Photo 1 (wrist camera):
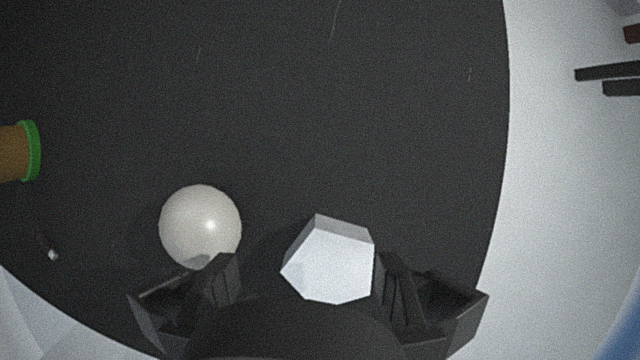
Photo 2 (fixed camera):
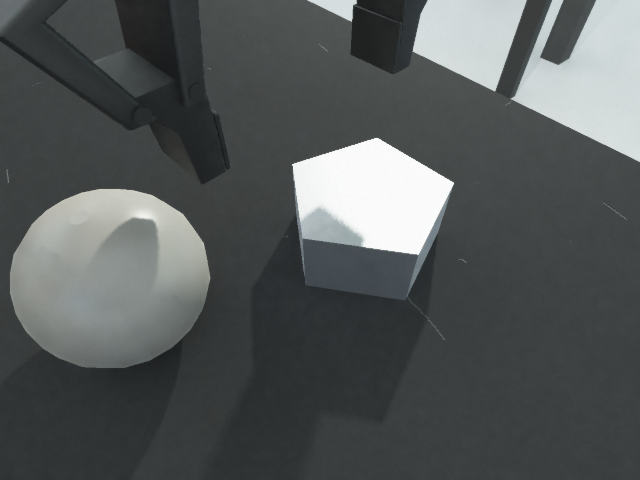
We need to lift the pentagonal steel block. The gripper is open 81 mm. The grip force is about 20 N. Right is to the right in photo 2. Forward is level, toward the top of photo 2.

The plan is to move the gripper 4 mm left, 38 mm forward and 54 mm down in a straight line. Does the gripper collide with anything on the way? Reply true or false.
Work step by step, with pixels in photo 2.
Path of the gripper's tip: (299, 103) to (299, 152)
Height above the table: 73 mm to 19 mm
Nothing is in the way.
Answer: false
